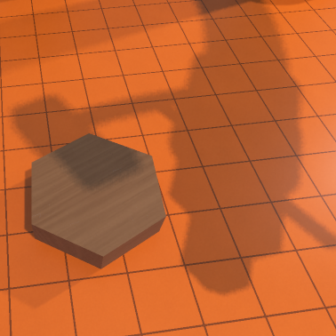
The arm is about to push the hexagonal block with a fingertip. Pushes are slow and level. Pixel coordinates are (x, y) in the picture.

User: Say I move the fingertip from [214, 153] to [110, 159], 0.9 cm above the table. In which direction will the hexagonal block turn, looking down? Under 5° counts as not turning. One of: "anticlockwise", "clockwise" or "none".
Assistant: anticlockwise
